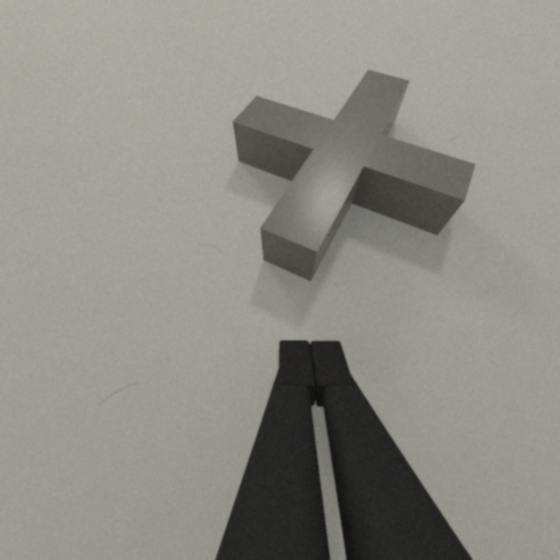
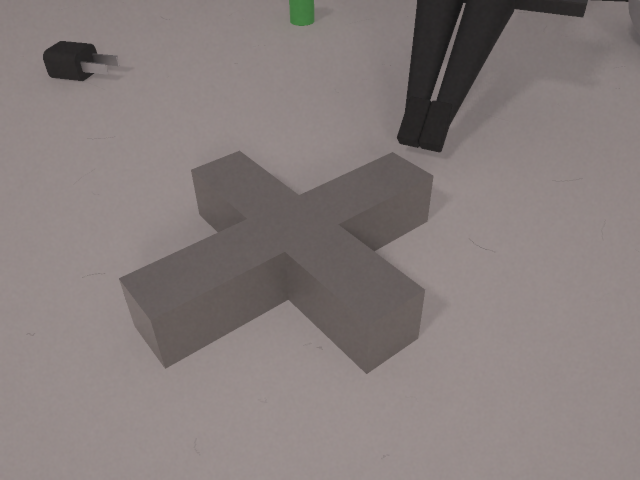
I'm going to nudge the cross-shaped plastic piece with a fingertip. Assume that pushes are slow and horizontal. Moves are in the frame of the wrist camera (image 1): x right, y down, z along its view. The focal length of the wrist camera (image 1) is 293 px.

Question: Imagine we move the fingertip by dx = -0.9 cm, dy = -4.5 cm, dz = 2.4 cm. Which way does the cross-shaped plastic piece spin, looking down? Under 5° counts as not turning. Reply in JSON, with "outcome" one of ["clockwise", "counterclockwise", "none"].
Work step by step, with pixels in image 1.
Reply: The push goes from (309, 349) to (283, 231).
In image 1, it goes mostly up.
The center of mass is at (343, 162).
The push's line passes left of the center of mass.
Pushing up, left of the center of mass, turns it clockwise.
Answer: {"outcome": "clockwise"}
